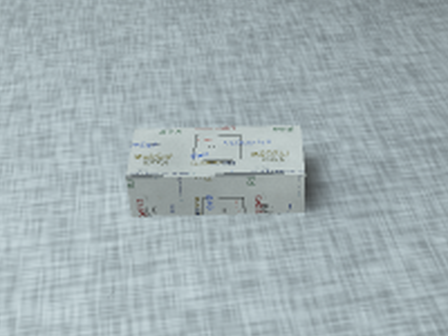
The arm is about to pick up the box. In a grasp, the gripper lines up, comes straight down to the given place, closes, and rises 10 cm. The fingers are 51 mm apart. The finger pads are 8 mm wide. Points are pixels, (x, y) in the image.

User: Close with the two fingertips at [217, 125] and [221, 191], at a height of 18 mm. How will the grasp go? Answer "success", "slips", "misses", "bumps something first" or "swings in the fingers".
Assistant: success
